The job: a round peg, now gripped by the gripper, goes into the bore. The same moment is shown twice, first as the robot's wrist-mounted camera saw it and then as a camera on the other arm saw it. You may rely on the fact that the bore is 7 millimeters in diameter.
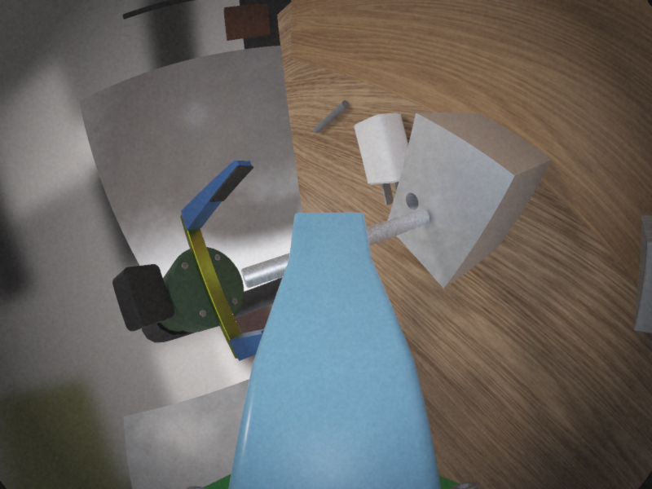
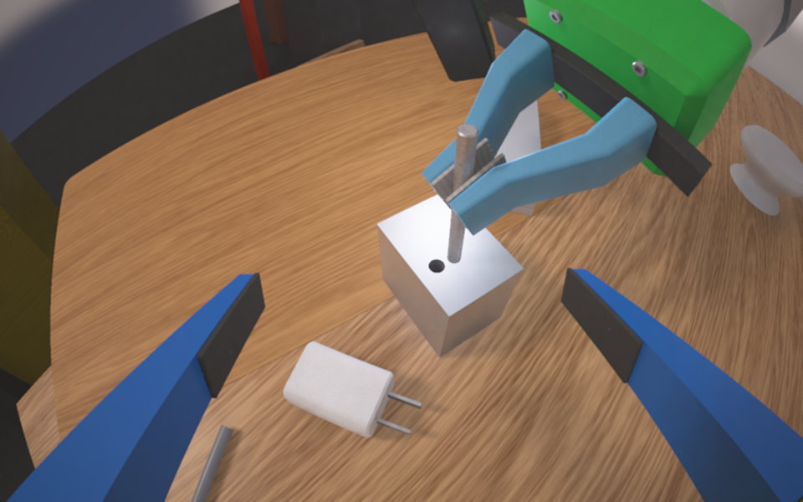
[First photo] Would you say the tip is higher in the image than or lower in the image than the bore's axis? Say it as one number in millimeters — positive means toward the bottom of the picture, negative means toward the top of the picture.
6.9
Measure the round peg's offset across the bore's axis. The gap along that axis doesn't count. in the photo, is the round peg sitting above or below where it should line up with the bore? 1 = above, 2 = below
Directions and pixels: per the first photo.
2
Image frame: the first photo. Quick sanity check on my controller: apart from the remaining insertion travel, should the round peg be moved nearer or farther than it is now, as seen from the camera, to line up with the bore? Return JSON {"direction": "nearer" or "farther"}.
{"direction": "farther"}
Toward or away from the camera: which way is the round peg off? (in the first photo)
Toward the camera
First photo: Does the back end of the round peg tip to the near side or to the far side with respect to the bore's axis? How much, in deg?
Far side, 3 deg
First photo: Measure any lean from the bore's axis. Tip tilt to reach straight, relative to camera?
3° away from the camera.
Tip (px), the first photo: (424, 216)
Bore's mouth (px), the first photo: (412, 201)
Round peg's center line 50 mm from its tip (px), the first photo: (296, 261)
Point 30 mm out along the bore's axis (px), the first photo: (346, 224)
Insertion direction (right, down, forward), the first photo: [0.88, -0.32, 0.34]
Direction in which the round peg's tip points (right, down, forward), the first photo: [0.91, -0.30, 0.29]
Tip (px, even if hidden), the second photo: (453, 258)
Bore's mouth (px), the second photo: (436, 266)
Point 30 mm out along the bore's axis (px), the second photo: (442, 217)
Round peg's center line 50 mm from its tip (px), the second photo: (463, 170)
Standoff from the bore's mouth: 0.3 mm
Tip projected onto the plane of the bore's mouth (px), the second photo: (453, 258)
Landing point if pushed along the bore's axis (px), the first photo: (425, 216)
